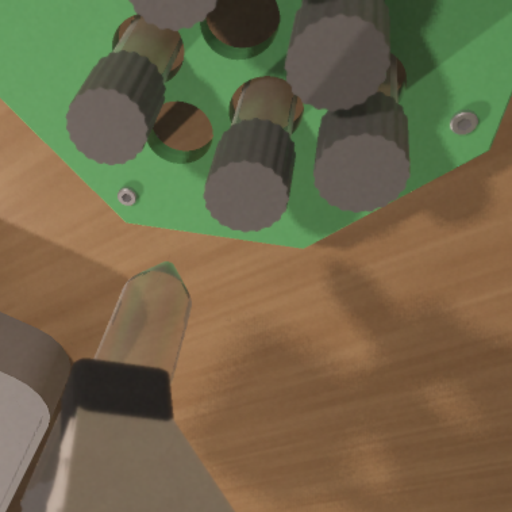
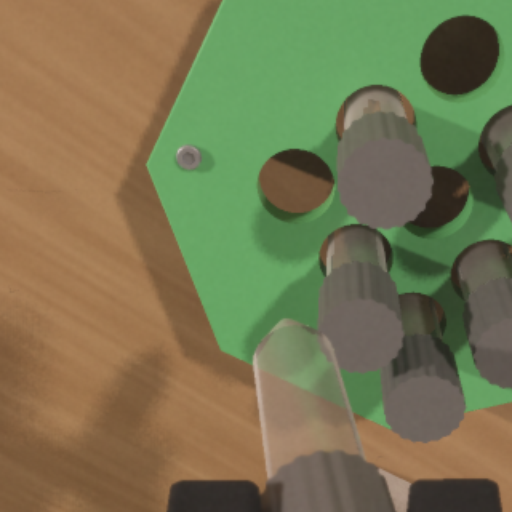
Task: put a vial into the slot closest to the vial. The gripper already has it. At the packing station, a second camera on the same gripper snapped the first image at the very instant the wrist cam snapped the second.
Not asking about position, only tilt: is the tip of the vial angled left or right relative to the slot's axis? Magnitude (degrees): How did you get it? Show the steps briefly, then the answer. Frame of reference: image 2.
Tip at (286, 326)
30 mm back along its center line: (312, 447)
If it were straight, that would be at (275, 451)
The difference has a component of 36.2 px right
At about 8.58 px/mm, that's 36.2 / 8.58 = 4.2 mm
Its back end leans asin(4.2 / 30) = 8° that way, so its tip points left
=> 8° left
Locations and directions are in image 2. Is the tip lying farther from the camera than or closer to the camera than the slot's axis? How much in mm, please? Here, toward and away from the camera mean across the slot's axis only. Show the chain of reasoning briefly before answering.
Image 2: tip at (286, 326), slot at (295, 187)
Image 1: tip at (167, 268), slot at (178, 133)
Let g be the gap along the axis, d the offset away from image 2's camera, and s the offset to the right in image 2
s ≈ 0.7 mm
In image 2 it looks 20.1 mm out along the axis: 0.34 g + 0.94 d - 0.01 s = 20.1
In image 1 it looks 21.0 mm out along the axis: 0.51 g + 0.08 d - 0.85 s = 21.0
Solving: g = 41.3 mm, d = 6.4 mm
=> 6.4 mm farther
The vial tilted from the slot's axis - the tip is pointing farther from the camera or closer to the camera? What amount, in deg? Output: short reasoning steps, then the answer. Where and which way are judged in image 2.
Tip at (286, 326)
30 mm back along its center line: (312, 447)
If it were straight, that would be at (275, 451)
The difference has a component of 6.2 px closer to the camera
At about 6.85 px/mm, that's 6.2 / 6.85 = 0.9 mm
Its back end leans asin(0.9 / 30) = 2° that way, so its tip points farther from the camera
=> 2° farther
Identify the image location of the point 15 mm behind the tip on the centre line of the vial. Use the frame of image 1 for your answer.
(150, 319)
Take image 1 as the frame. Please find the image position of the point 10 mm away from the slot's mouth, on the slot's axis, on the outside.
(168, 158)
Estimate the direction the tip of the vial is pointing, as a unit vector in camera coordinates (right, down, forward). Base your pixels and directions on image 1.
[0.26, -0.57, 0.78]
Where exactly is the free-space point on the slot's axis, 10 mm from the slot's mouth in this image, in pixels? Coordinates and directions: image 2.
(293, 207)
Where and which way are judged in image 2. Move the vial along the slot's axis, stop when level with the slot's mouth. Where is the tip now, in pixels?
(296, 220)
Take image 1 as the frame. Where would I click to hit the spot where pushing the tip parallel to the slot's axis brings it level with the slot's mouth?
(208, 144)
